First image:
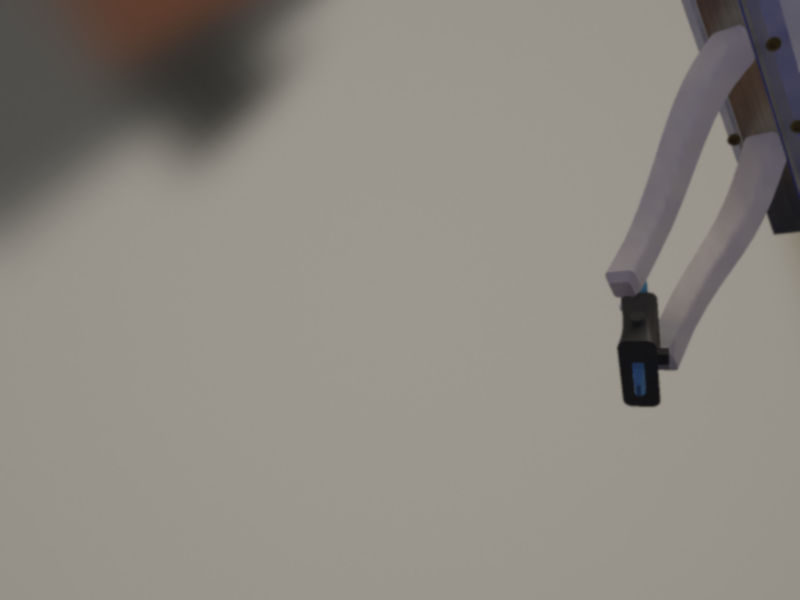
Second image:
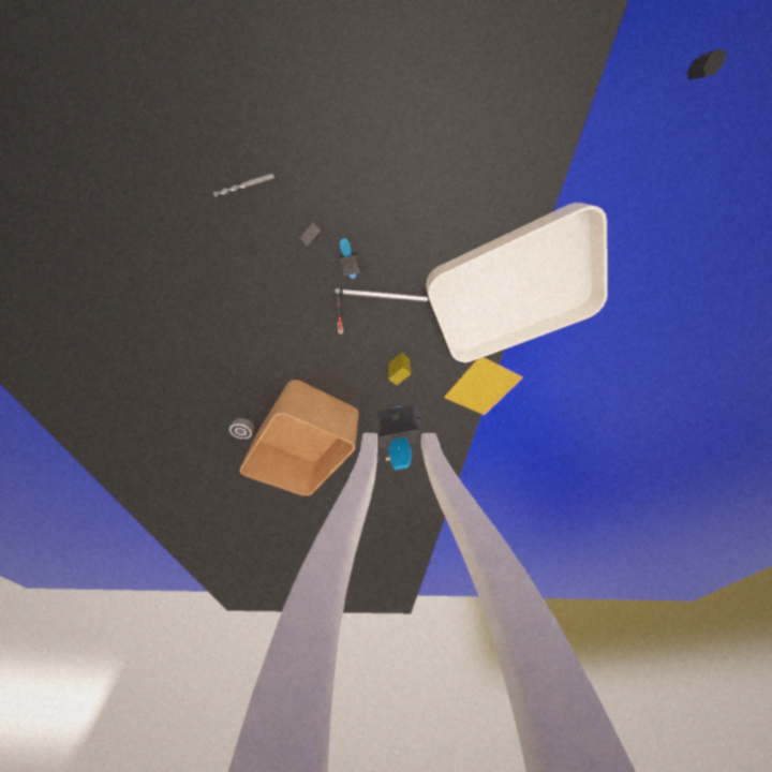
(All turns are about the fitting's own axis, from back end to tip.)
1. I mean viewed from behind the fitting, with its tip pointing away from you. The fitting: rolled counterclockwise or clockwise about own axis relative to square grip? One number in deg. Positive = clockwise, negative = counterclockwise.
-16
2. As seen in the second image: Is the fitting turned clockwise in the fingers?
No
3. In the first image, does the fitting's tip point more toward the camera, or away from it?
Toward
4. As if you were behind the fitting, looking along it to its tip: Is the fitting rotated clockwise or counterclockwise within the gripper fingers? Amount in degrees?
16° counterclockwise
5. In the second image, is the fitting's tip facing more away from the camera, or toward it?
Away
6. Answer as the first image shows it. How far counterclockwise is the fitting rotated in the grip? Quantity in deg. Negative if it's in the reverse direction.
-16
